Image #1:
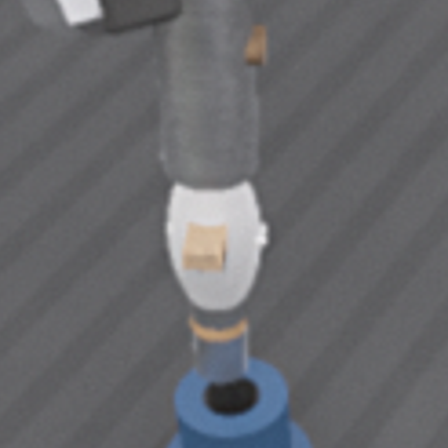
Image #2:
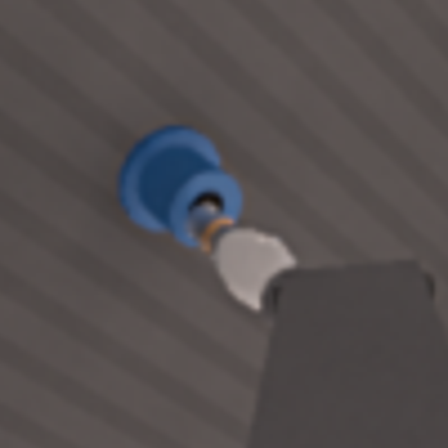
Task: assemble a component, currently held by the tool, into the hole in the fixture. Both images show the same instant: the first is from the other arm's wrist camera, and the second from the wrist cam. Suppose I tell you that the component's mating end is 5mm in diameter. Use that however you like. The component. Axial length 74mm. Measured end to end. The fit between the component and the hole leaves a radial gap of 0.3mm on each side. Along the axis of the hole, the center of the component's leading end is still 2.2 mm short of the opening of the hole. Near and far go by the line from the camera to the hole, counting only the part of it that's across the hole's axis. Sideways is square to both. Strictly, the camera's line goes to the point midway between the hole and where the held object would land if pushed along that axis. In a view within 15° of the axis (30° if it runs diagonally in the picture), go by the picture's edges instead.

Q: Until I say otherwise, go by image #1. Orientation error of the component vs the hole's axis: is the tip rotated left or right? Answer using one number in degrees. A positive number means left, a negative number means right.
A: 2
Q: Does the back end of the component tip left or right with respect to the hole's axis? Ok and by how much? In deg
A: Right, 2 degrees
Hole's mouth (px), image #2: (206, 209)
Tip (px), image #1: (221, 367)
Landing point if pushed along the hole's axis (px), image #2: (193, 214)
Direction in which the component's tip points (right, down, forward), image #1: [-0.07, 0.75, 0.66]
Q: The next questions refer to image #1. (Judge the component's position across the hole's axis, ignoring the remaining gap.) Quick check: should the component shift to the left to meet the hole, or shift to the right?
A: It should shift to the right.
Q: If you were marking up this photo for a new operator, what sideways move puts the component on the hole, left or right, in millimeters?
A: Right, 0.6 mm
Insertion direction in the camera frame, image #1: [-0.04, 0.71, 0.70]
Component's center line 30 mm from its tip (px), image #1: (207, 98)
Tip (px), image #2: (201, 221)
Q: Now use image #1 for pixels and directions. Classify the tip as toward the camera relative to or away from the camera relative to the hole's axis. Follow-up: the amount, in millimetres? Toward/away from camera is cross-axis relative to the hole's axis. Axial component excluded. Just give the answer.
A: Away, 1.8 mm
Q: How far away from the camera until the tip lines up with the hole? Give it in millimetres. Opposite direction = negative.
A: -1.8
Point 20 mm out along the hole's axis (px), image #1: (214, 236)
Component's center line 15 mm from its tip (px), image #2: (256, 268)
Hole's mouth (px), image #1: (231, 395)
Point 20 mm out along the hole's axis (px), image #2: (286, 276)
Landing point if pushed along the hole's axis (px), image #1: (223, 383)
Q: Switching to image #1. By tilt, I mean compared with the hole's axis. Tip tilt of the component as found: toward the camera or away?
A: As found, the tip is tilted 3° toward the camera.
